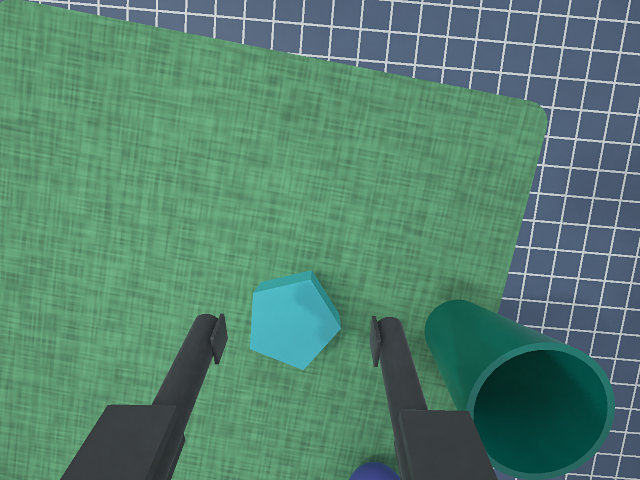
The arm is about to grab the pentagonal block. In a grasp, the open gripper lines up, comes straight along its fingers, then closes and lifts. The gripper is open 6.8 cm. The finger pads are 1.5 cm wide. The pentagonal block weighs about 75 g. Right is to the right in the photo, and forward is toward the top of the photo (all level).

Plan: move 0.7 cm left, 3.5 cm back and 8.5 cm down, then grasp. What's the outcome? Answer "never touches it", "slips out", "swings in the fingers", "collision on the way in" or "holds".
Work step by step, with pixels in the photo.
Open fingertips: [251, 328] and [344, 330]
Their height above the table: 1.5 cm
Way in: clear.
The fingers overlap it by 1.8 cm from their tips.
Width at the pads: 6.1 cm
Once gripped, the pads press on it about 20° from head-on.
Weight: about 75 g
Center of mass: [293, 316]
The pads can hold that.
Answer: holds

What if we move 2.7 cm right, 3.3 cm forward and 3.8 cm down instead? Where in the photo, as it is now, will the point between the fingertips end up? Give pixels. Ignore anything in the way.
[350, 246]

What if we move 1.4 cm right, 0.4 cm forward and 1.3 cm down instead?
[327, 309]
